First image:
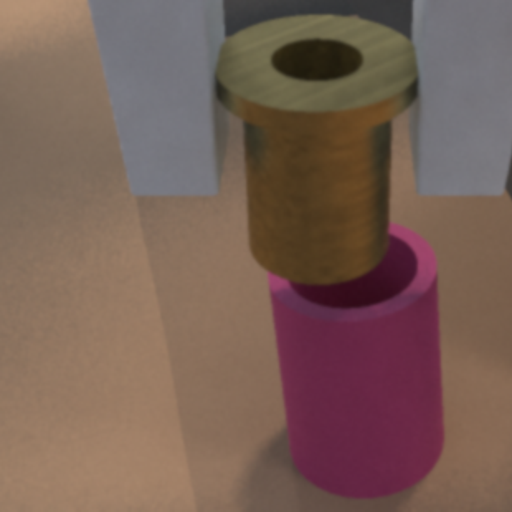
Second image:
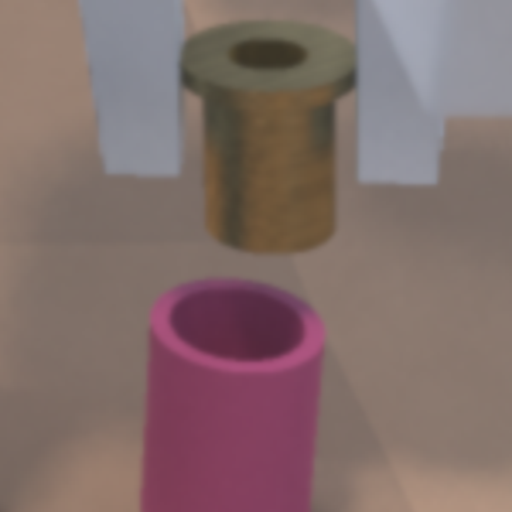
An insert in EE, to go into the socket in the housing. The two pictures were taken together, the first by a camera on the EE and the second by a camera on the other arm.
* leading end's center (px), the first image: [318, 238]
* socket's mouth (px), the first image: [351, 266]
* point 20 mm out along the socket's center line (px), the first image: [336, 82]
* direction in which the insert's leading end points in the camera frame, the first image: [0.00, 0.88, 0.47]
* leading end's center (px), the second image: [270, 224]
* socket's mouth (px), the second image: [237, 323]
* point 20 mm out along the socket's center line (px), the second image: [249, 140]
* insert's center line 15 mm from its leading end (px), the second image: [268, 83]
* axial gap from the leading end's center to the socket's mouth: 8 mm
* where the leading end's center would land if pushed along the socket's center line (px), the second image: [265, 292]
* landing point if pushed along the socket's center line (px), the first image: [325, 308]
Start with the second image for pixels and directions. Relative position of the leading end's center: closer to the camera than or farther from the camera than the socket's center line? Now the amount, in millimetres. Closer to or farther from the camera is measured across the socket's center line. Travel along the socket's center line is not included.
farther, 6 mm
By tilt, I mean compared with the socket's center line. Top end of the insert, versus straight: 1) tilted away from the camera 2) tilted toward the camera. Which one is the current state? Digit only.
1
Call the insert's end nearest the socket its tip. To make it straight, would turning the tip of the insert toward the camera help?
No
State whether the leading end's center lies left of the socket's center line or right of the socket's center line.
right
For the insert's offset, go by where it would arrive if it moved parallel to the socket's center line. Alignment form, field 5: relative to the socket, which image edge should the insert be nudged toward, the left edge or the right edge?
Left edge
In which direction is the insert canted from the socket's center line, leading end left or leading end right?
right
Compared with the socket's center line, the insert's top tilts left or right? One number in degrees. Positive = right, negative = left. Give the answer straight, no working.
-4.4
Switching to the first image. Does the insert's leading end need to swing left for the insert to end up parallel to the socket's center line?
no
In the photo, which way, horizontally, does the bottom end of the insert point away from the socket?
Left
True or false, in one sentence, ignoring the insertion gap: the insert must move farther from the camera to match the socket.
True, it must move farther from the camera.
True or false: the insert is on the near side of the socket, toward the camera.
True
